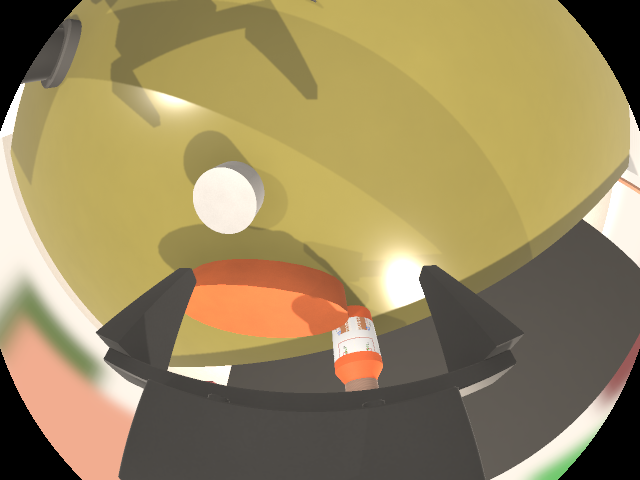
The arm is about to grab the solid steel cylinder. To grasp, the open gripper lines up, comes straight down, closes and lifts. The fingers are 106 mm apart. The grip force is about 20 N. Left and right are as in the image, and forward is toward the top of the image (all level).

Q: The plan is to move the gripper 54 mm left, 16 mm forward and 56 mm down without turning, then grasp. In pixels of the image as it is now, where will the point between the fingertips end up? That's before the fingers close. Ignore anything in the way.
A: (226, 200)

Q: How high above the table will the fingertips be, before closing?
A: 16 mm

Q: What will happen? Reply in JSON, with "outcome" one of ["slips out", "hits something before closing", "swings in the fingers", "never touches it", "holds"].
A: {"outcome": "holds"}
